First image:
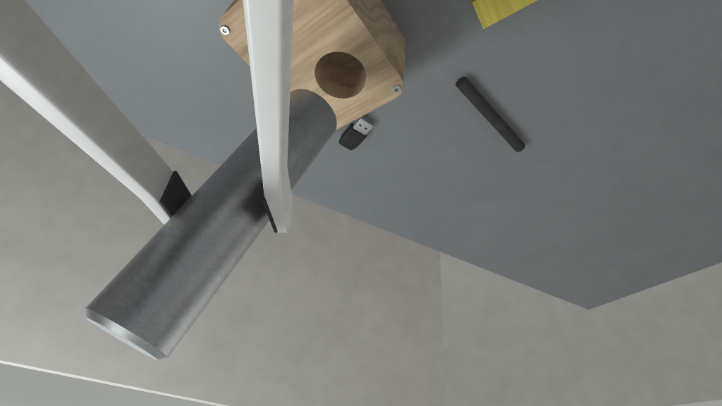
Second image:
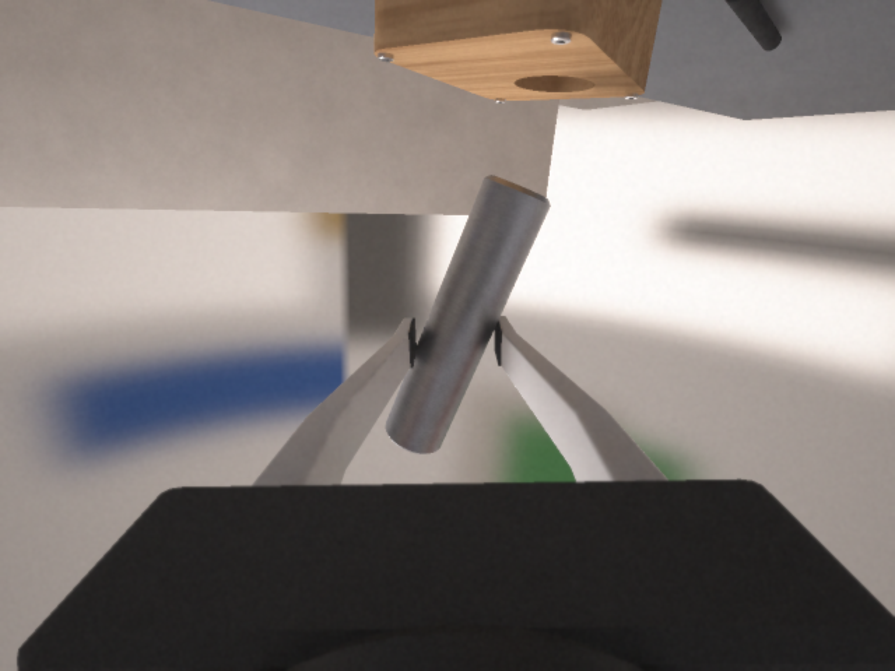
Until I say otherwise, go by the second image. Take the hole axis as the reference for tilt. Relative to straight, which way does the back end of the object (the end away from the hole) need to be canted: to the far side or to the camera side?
Far side
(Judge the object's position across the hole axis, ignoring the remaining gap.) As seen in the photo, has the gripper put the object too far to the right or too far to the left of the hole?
It has put it too far to the left.
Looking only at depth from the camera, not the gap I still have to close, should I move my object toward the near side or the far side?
Toward the far side.
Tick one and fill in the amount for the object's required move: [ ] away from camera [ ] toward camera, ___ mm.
Away from camera, 3.9 mm
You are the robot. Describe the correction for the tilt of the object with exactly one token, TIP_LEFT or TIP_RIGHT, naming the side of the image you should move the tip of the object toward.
TIP_LEFT
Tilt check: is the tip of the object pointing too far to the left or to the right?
right
